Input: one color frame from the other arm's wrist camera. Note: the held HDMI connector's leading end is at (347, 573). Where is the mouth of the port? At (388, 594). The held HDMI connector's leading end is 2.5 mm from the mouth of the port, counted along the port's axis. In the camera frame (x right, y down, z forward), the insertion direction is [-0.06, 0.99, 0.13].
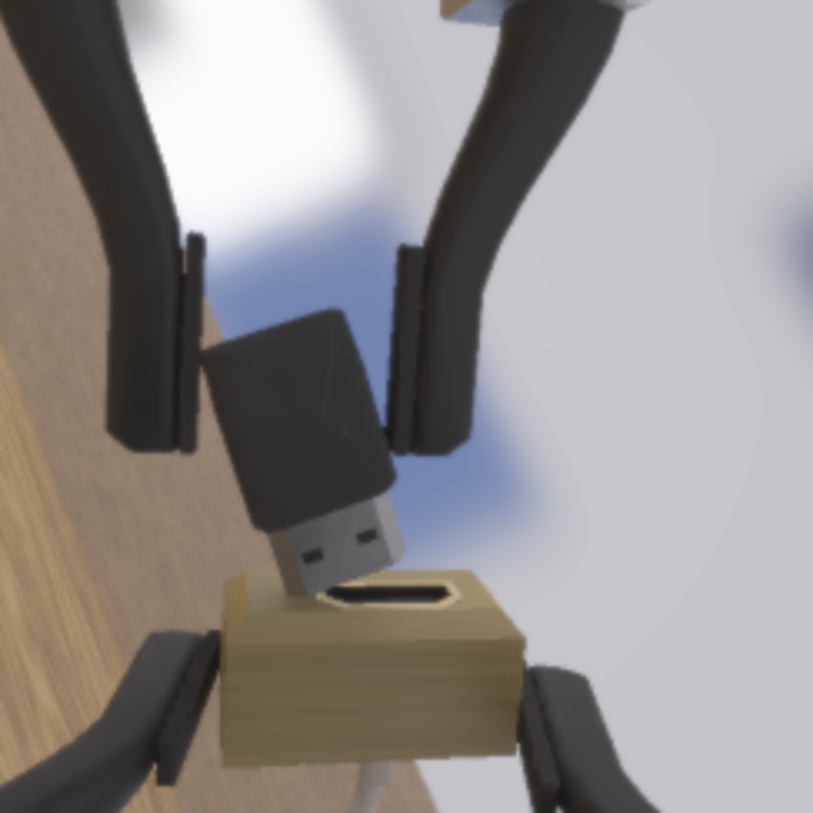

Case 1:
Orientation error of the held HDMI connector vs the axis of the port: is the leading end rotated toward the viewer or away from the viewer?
Away
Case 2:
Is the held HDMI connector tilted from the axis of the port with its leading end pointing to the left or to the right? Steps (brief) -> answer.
Leading end at (347, 573)
20 mm back along its center line: (294, 405)
If it were straight, that would be at (358, 395)
The difference has a component of 62.7 px to the left
At about 9.35 px/mm, that's 62.7 / 9.35 = 6.7 mm
Its back end leans asin(6.7 / 20) = 20° that way, so its leading end points to the right
Answer: Right
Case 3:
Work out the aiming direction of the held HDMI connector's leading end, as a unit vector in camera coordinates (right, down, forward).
[0.28, 0.94, 0.19]
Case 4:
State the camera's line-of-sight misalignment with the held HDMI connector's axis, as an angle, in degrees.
65
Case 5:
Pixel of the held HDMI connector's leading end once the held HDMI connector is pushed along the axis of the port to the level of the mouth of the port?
(346, 595)
